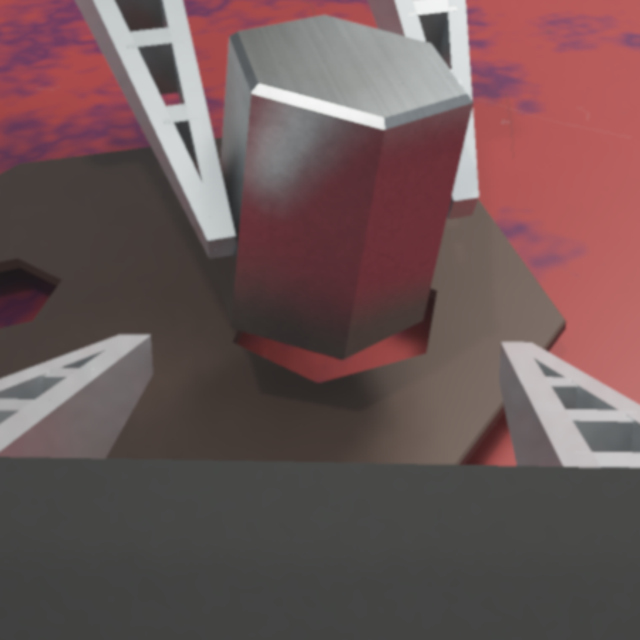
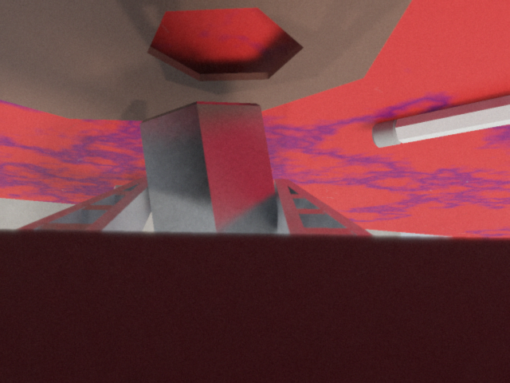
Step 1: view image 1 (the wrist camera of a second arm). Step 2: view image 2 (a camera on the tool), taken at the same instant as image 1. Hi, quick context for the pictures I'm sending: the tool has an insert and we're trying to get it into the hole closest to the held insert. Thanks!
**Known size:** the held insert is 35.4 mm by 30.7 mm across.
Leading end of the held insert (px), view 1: (316, 295)
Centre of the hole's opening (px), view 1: (338, 315)
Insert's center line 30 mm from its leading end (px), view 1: (342, 125)
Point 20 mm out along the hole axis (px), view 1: (331, 218)
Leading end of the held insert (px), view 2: (203, 120)
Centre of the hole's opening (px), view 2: (224, 50)
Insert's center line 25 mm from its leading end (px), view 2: (216, 211)
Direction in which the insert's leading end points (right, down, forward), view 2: [-0.16, -0.98, 0.11]
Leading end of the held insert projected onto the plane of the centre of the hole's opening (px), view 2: (204, 73)
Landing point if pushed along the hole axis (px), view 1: (322, 363)

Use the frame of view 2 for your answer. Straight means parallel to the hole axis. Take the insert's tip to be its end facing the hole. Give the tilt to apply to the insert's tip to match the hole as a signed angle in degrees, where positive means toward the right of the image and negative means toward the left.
+10.5°

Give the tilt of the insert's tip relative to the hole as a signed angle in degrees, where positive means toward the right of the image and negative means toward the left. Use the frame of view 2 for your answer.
-10.5°

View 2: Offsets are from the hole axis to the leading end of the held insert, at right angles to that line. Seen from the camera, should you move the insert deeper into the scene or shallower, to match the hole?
Shallower

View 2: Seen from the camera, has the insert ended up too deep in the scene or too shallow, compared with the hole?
Too deep

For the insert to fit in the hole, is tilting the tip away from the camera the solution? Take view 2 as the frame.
Yes

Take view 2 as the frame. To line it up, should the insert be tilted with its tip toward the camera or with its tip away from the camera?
Tilt it 3.7° with its tip away from the camera.

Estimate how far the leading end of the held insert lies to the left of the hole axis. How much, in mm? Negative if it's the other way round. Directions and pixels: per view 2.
+5

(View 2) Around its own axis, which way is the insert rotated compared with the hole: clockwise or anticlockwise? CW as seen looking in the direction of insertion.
Anticlockwise

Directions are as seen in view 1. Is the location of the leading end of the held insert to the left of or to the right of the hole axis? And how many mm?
Left, 3 mm

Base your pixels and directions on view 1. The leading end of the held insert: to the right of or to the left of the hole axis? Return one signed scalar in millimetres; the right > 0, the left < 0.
-3

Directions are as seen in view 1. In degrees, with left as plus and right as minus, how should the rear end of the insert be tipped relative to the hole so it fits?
+10.8°

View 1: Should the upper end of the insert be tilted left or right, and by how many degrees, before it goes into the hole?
Left, 10.8 degrees
